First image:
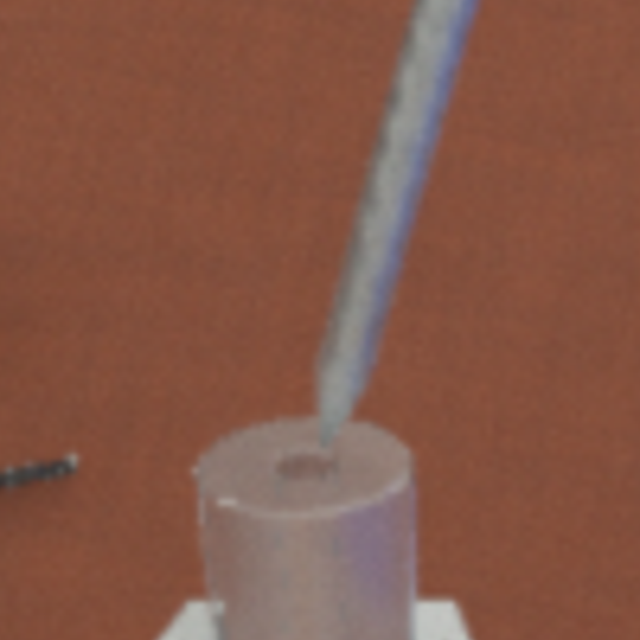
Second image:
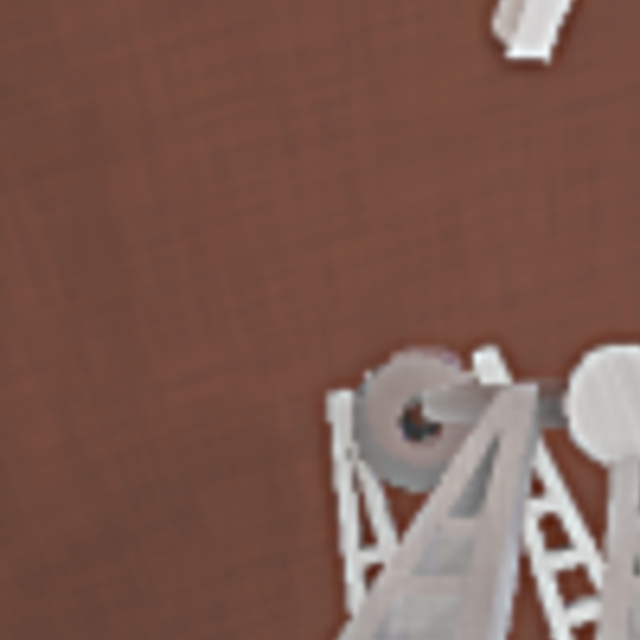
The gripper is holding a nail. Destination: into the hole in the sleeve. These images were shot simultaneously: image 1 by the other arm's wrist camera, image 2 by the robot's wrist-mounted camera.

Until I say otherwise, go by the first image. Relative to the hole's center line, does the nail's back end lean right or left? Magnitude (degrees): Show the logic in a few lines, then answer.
Tip at [324, 445]
30 mm back along its center line: [406, 139]
If it were straight, that would be at [311, 127]
The difference has a component of 94.2 px right
At about 11.94 px/mm, that's 94.2 / 11.94 = 7.9 mm
Its back end leans asin(7.9 / 30) = 15° that way, so its tip points left
Answer: Right, 15°
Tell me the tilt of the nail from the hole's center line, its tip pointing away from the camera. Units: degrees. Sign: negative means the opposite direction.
2
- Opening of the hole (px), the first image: [304, 461]
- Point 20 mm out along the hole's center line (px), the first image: [293, 252]
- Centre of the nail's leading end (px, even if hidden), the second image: [425, 404]
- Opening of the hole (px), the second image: [419, 423]
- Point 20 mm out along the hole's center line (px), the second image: [415, 434]
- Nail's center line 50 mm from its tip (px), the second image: [532, 404]
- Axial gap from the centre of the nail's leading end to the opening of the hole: 0.5 mm
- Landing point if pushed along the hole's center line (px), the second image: [425, 404]
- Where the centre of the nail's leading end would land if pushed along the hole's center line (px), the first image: [324, 449]
